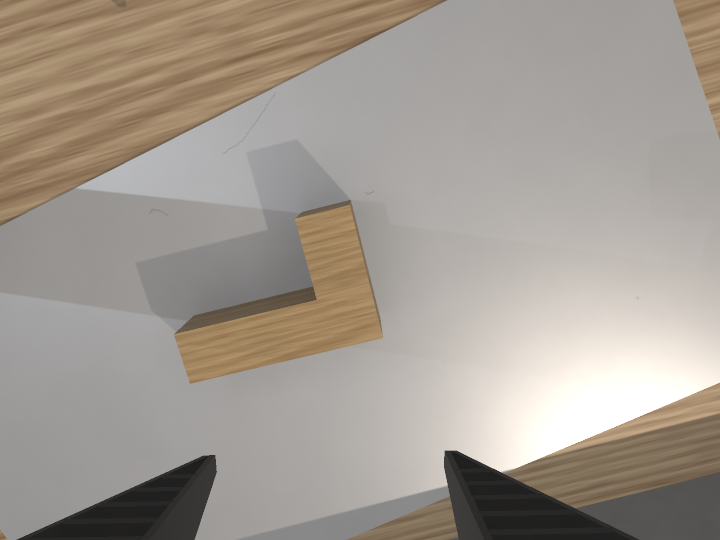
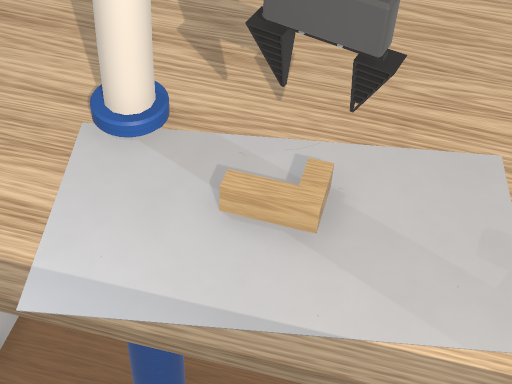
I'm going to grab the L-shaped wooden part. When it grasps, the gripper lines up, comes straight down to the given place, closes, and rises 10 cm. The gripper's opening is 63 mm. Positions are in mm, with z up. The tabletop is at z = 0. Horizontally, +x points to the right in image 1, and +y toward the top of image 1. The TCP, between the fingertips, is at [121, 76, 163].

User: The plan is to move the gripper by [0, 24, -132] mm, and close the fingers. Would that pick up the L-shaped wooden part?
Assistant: Yes.

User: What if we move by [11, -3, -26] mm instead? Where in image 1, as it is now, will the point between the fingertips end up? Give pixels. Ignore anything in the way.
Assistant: [367, 425]

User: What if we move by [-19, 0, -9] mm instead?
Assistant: [267, 443]
